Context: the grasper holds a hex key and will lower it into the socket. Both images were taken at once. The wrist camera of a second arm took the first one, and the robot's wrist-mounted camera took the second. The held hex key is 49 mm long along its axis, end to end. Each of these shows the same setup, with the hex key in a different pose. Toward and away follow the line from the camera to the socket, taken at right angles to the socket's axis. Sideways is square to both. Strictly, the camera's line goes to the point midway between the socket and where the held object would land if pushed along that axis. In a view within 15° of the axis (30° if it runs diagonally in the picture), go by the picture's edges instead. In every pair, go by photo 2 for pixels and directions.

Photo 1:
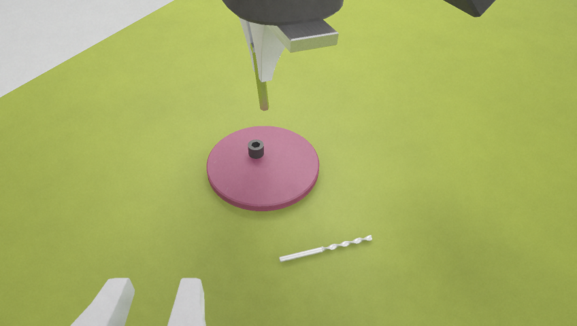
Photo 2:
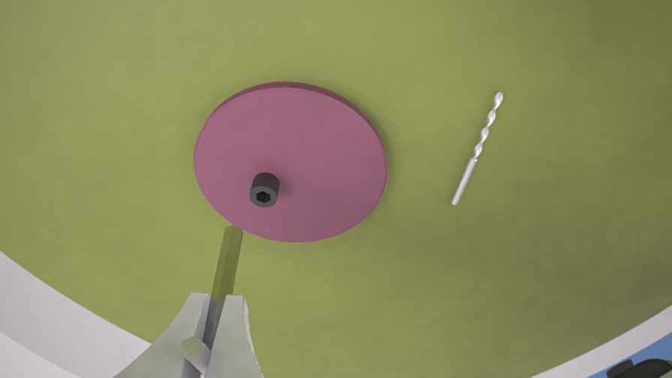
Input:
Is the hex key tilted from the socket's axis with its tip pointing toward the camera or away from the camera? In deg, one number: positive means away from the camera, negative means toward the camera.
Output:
-4.6

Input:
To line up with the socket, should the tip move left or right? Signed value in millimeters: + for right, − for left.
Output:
7

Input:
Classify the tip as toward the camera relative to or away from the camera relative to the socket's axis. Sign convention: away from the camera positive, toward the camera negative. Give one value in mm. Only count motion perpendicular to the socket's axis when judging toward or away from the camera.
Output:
-7

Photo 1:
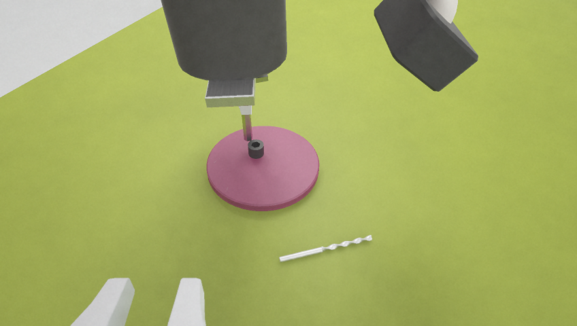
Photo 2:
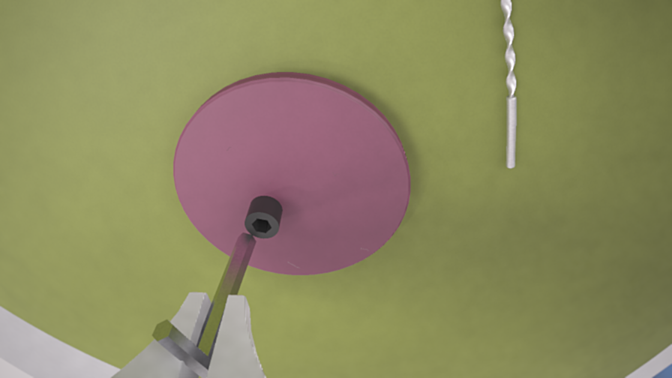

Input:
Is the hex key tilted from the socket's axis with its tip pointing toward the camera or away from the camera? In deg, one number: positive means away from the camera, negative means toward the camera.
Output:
-3.2

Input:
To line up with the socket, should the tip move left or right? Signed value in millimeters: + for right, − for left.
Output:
3

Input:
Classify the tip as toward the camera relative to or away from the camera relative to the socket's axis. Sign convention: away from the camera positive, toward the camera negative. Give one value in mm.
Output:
7

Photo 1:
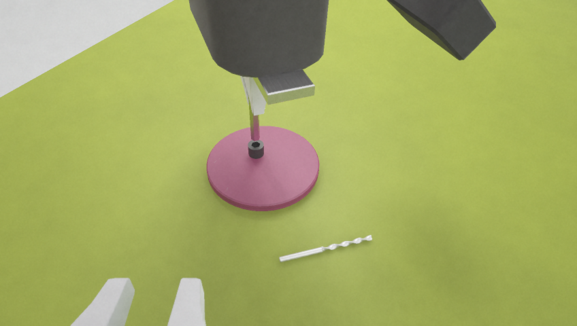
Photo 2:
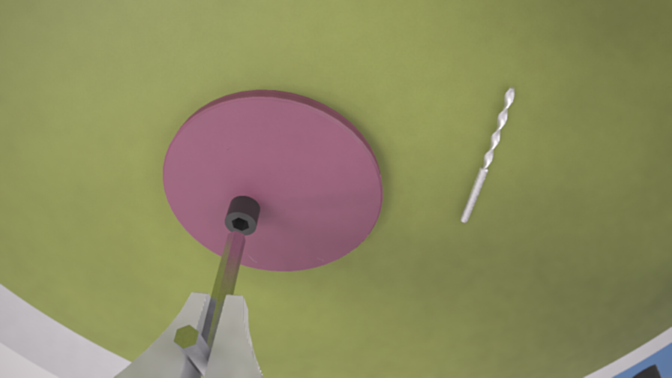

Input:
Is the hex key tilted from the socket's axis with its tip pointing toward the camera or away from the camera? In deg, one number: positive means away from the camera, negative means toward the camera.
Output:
0.0

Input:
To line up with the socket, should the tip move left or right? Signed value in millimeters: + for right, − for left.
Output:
0

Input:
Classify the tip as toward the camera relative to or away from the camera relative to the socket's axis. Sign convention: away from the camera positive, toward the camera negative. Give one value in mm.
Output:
0

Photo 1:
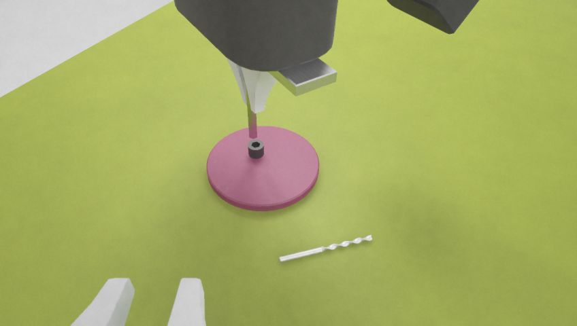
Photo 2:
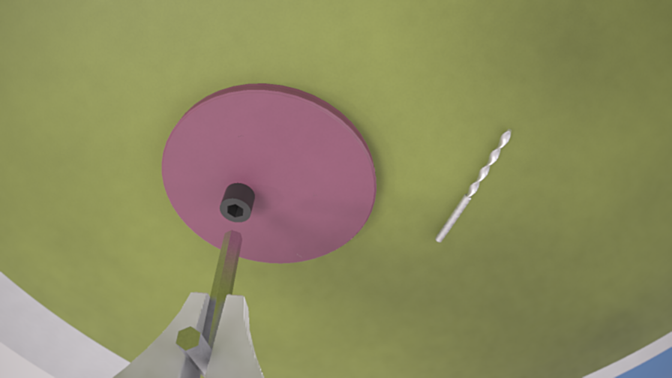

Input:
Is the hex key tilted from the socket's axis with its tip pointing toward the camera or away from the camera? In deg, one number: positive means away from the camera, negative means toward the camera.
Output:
-0.1

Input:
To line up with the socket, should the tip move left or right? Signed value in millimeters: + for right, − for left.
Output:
-2

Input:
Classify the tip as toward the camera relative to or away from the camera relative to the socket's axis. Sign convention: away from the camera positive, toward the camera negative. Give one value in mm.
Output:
2
